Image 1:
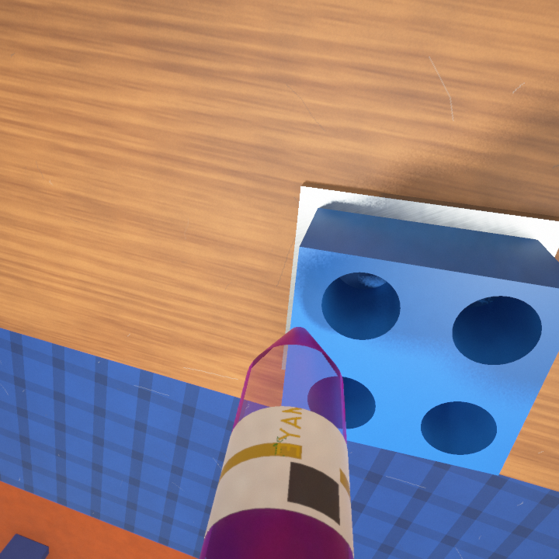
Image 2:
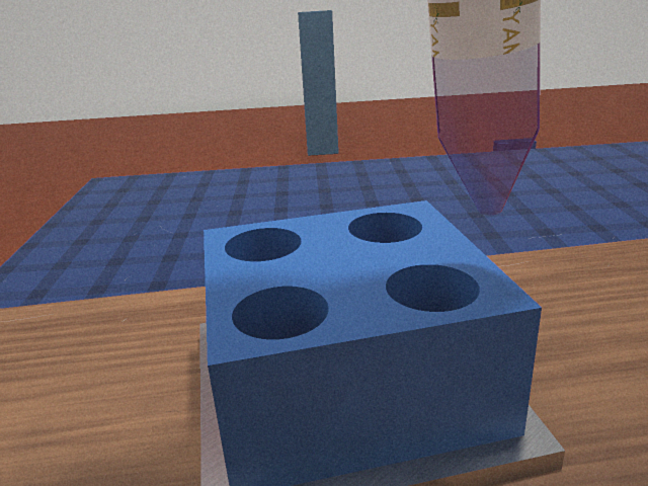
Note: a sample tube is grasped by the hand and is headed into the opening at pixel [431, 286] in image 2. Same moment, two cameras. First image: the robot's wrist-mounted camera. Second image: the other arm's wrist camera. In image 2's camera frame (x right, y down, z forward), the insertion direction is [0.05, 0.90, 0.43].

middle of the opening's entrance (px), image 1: (360, 307)
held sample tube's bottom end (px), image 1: (298, 335)
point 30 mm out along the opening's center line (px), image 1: (355, 352)
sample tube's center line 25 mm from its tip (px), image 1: (294, 382)
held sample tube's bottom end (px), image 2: (490, 210)
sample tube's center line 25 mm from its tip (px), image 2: (487, 134)
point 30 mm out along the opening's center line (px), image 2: (434, 200)
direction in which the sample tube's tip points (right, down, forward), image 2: [0.17, 0.88, 0.45]
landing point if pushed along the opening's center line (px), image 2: (485, 274)
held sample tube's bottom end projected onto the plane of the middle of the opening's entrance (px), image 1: (309, 303)
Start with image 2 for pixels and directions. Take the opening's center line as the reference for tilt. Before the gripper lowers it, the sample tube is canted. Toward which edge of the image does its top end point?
Left
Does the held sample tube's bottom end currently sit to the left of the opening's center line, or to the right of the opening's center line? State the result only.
right
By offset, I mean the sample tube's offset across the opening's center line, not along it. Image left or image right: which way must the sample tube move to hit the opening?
Image left
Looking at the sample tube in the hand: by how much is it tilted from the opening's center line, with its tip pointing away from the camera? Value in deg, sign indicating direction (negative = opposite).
3
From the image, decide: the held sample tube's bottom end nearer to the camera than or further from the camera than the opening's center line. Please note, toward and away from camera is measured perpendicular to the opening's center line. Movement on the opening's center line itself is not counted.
further
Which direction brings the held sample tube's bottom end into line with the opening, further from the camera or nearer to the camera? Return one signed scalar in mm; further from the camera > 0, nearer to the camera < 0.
-10.8
